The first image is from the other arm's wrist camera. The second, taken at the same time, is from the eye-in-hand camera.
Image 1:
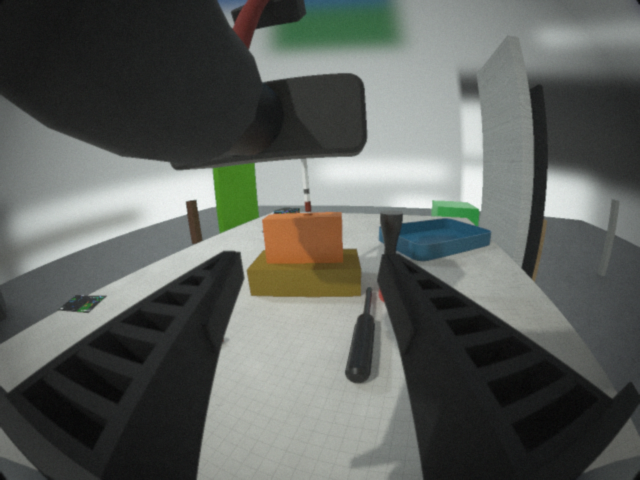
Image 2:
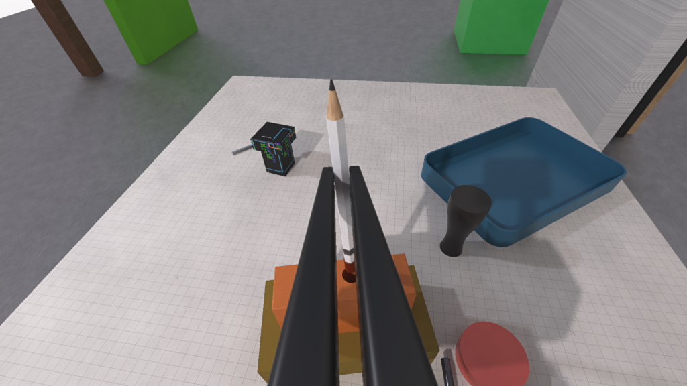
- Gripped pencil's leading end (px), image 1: (308, 211)
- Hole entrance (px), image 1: (308, 214)
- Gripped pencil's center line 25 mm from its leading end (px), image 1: (306, 192)
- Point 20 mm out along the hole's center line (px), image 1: (307, 198)
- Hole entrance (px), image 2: (351, 274)
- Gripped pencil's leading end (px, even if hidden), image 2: (350, 268)
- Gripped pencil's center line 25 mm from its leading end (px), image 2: (348, 248)
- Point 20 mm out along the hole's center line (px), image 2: (350, 259)
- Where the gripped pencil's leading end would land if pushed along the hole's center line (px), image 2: (350, 270)
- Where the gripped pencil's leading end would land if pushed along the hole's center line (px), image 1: (308, 214)

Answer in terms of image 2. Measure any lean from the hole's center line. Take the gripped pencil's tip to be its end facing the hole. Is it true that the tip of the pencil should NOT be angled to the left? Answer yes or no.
no

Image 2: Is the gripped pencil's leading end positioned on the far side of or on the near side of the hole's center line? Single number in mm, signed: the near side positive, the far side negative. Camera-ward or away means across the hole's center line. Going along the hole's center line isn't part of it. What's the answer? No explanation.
-3

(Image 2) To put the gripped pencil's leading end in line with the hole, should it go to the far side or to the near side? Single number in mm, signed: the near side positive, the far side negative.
3
